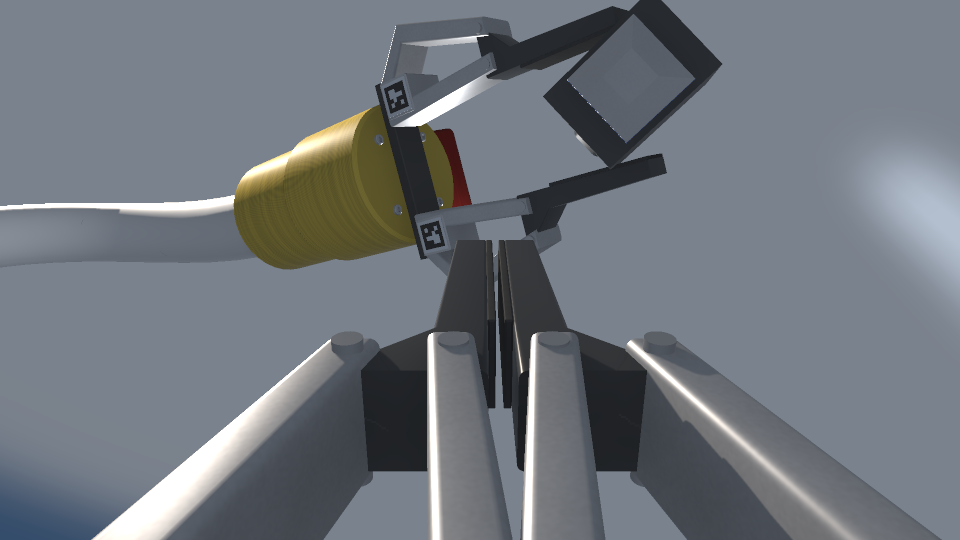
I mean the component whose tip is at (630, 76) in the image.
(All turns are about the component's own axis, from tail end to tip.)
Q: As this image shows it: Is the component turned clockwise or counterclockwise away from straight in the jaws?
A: Counterclockwise
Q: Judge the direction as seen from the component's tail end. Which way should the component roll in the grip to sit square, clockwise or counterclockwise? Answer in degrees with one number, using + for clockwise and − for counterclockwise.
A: -29
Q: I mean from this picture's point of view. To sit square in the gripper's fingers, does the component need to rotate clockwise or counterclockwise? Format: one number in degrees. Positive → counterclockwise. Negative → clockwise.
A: -29
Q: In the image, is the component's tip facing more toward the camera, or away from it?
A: Toward
